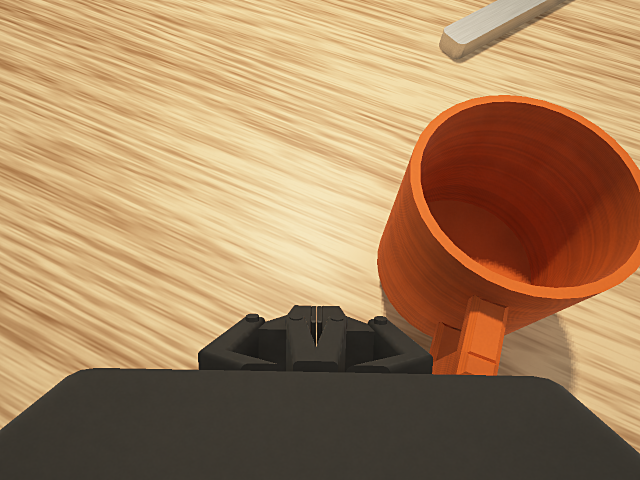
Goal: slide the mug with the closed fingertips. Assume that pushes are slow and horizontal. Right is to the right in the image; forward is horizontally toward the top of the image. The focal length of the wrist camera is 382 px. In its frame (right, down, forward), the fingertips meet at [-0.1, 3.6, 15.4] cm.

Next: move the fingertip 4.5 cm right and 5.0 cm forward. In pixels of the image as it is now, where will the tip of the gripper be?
[414, 221]

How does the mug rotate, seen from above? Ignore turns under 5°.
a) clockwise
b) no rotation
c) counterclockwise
a

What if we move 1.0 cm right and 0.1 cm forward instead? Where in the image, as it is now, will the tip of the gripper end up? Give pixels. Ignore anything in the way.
[340, 326]
